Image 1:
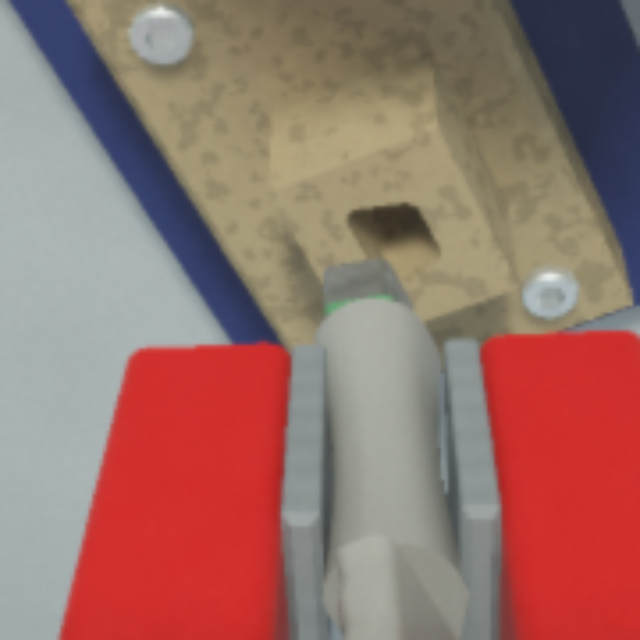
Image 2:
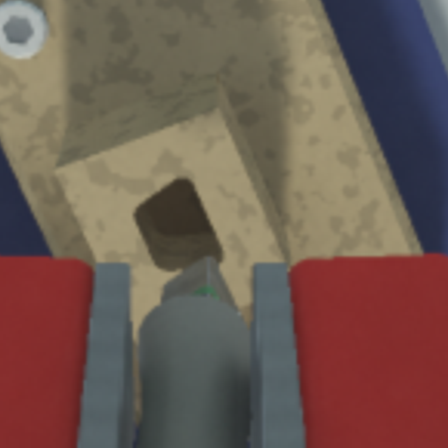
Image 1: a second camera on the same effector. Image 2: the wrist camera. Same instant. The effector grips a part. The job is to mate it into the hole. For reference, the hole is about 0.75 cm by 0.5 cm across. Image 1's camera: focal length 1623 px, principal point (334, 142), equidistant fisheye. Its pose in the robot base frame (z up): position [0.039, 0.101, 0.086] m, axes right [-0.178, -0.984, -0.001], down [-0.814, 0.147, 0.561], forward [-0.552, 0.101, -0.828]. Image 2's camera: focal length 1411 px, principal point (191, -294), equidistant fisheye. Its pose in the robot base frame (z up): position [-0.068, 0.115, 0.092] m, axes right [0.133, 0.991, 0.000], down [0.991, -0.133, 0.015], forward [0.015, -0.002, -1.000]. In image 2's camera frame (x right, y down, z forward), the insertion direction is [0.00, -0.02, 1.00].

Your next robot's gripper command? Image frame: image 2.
Swing the part's rear end 2 degrees right and 5 degrees towards the camera, pivoting on its tip. Move the part 1.8 mm left and 2.0 mm towards the camera. Then guide it straight in.
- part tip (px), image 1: (372, 293)
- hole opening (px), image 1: (396, 241)
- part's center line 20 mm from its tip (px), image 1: (390, 501)
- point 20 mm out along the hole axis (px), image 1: (406, 445)
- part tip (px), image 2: (202, 302)
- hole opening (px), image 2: (176, 230)
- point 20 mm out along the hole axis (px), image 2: (173, 355)
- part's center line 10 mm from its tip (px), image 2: (197, 381)
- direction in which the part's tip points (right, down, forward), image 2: [0.04, -0.10, 0.99]
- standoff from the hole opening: 8.1 mm
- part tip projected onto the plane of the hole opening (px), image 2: (201, 255)
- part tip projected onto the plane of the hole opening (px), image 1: (370, 219)

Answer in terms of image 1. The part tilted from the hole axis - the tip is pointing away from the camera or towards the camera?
away

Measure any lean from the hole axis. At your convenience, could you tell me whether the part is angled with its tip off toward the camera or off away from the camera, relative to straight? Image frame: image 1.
Away
